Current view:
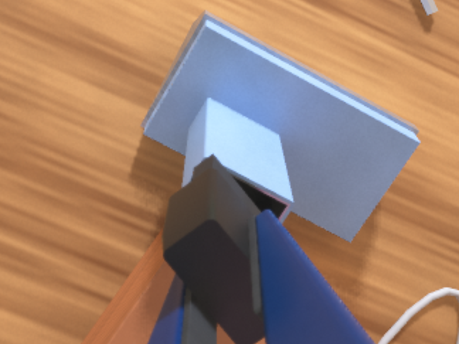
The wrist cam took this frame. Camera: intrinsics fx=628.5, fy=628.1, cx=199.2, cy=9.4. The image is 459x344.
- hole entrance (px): (237, 200)
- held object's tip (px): (226, 200)
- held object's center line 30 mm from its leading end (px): (227, 265)
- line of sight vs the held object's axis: 25 degrees
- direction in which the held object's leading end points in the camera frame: [0.04, -0.15, 0.99]
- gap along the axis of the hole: 8.4 mm
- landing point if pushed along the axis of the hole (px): (226, 184)
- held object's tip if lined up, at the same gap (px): (238, 217)

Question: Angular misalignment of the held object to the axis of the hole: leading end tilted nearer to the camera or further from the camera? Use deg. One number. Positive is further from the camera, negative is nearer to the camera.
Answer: 5

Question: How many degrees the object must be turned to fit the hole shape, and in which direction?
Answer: 22° counterclockwise

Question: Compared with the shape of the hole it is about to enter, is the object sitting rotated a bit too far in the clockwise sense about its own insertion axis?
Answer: Yes

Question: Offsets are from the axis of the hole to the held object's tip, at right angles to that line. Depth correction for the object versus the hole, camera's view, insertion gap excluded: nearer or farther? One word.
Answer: farther

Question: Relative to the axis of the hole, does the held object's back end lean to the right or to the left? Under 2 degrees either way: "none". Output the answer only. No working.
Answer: none
